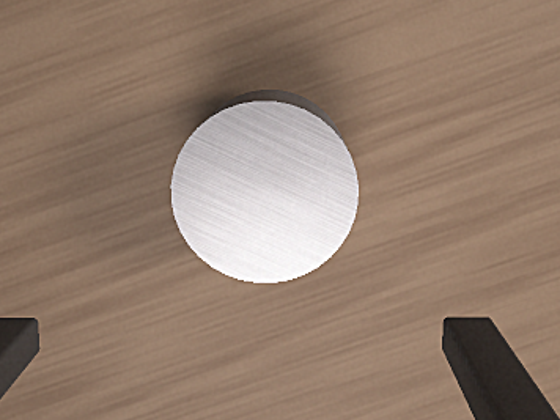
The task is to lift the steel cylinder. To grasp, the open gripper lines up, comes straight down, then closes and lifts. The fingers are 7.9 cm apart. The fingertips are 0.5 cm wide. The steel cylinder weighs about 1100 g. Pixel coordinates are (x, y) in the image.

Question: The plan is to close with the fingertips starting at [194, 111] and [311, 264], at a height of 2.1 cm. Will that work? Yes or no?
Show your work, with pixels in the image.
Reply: Way in: clear.
The fingers overlap it by 1.8 cm from their tips.
Width at the pads: 6.7 cm
Once gripped, the pads press on it about 5° from head-on.
Weight: about 1100 g
Center of mass: [267, 179], 0.7 cm horizontally from the middle of where it's gripped
The pads can hold that.
Answer: Yes
